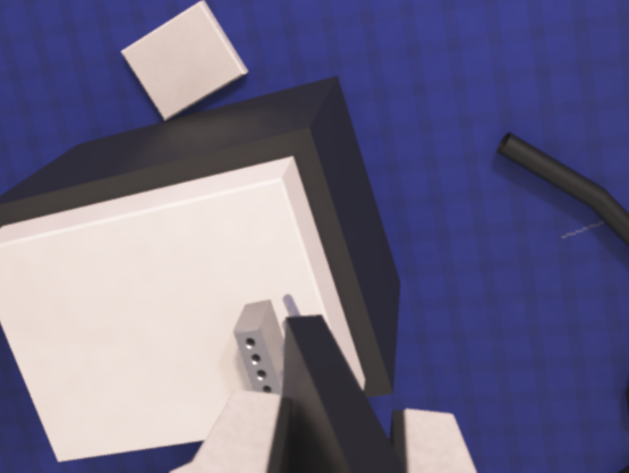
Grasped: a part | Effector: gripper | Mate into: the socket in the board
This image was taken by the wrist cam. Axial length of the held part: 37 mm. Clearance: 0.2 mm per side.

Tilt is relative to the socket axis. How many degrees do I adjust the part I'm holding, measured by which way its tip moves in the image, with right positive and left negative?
20°
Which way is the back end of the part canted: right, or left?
It's canted right.
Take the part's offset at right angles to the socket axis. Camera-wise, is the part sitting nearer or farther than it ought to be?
nearer
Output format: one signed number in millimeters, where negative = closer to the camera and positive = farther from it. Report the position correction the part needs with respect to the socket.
32.5
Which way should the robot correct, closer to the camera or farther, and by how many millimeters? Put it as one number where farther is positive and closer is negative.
+32.5 mm
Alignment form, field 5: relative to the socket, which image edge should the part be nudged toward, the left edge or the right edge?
Left edge
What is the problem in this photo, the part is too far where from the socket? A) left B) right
B
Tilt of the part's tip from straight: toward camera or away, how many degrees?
Away, 13°
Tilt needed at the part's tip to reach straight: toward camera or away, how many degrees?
Toward, 13°
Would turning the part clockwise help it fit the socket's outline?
No.
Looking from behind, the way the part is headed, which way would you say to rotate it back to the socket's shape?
Counterclockwise.
